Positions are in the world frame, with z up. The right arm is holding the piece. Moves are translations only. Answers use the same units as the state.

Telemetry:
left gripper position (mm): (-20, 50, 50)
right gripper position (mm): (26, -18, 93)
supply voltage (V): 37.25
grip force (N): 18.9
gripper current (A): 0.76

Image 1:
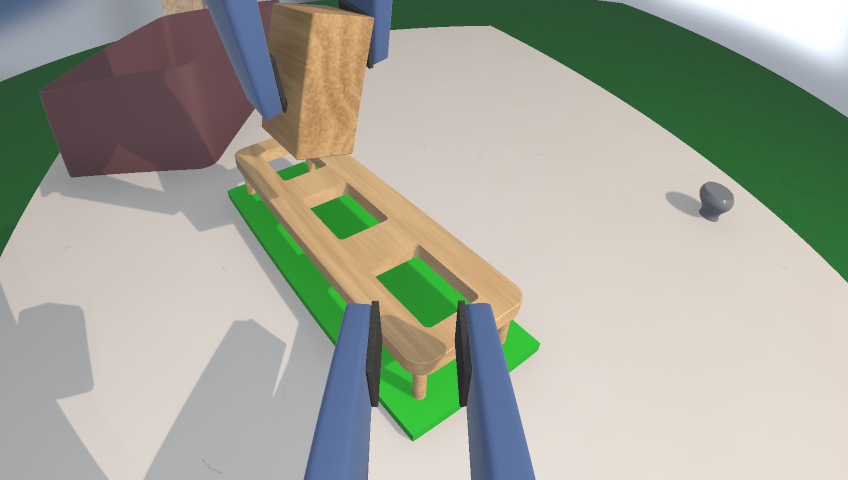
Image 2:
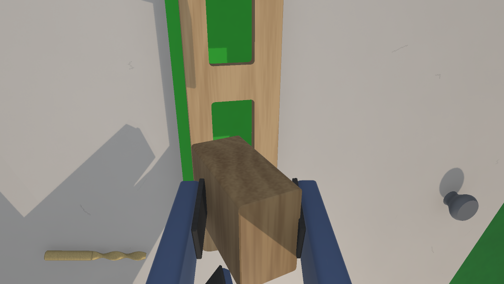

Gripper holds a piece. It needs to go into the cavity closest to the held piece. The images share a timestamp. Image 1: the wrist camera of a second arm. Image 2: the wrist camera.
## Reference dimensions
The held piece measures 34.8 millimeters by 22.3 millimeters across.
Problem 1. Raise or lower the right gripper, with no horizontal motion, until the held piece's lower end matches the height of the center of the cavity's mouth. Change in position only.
(0, 0, -40)
